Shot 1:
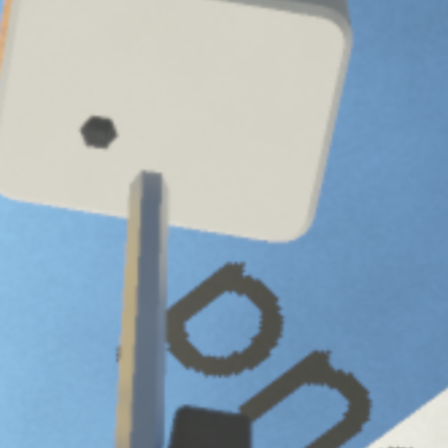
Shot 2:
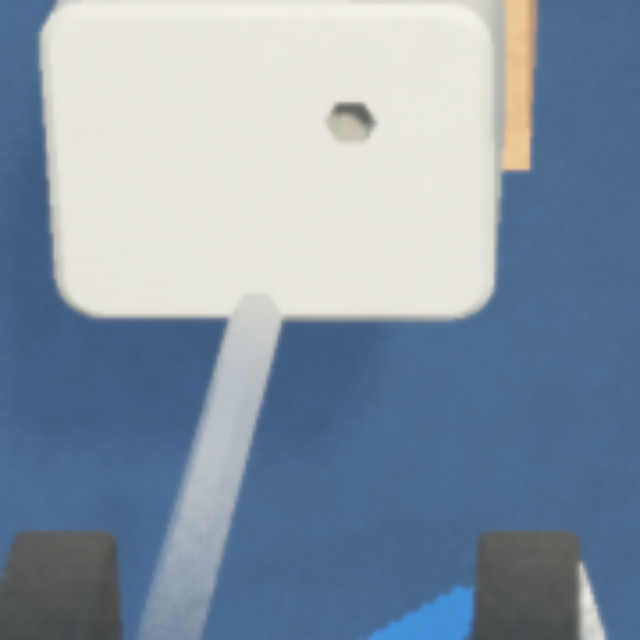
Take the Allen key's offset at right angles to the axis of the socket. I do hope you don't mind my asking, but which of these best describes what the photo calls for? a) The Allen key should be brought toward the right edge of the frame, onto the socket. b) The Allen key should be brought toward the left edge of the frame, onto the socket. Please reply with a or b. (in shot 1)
b
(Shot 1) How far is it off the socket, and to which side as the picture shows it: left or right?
4.6 mm to the right
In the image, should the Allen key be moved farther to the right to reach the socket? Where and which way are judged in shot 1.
No
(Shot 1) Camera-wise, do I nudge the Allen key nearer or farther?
farther
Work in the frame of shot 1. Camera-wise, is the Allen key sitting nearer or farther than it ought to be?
nearer
